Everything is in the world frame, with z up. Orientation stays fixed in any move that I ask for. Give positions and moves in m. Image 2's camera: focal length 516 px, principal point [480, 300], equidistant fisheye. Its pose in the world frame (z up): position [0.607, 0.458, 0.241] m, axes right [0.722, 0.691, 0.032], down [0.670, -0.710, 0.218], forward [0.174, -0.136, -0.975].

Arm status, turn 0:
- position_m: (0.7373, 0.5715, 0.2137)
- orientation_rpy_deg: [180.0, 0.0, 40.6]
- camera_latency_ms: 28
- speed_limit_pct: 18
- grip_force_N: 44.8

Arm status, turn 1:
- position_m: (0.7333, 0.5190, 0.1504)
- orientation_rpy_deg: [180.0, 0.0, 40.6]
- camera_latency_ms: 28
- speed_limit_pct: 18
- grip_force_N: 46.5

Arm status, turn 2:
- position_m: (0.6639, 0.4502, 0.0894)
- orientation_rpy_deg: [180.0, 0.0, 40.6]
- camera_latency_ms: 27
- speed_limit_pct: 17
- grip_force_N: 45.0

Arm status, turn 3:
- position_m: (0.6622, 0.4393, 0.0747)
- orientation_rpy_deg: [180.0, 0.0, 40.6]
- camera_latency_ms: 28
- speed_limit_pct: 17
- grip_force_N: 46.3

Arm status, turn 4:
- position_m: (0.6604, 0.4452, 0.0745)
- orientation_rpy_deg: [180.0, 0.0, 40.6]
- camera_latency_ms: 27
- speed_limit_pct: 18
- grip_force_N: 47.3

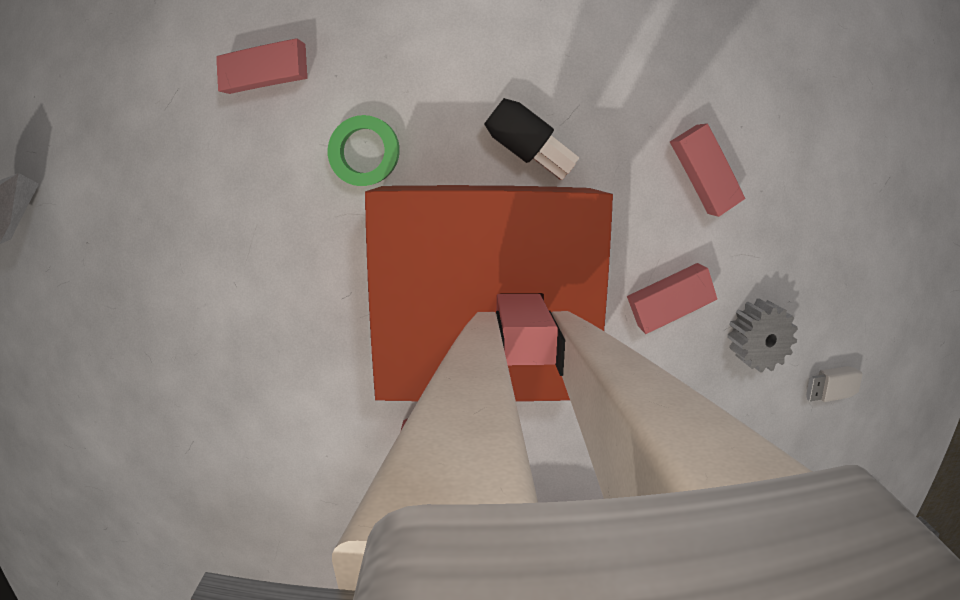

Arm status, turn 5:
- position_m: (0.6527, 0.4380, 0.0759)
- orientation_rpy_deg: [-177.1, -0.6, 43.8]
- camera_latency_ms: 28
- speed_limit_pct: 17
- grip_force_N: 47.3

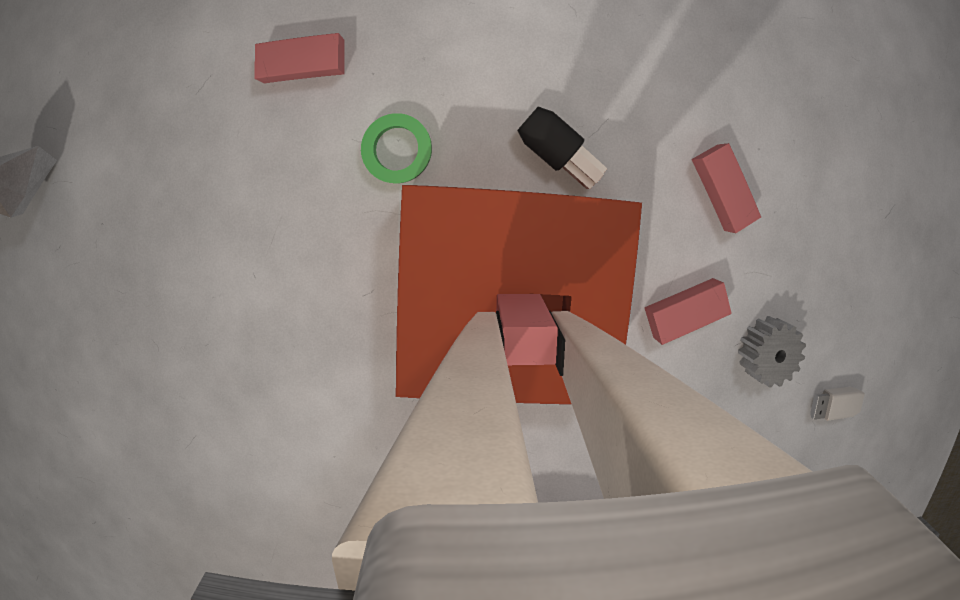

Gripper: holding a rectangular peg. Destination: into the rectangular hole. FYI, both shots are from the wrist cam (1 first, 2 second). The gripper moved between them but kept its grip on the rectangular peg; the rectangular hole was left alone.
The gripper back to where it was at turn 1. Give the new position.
(0.7333, 0.5190, 0.1504)
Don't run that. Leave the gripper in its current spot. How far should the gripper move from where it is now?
(0.0000, 0.0000, 0.0000)
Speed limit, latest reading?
17%
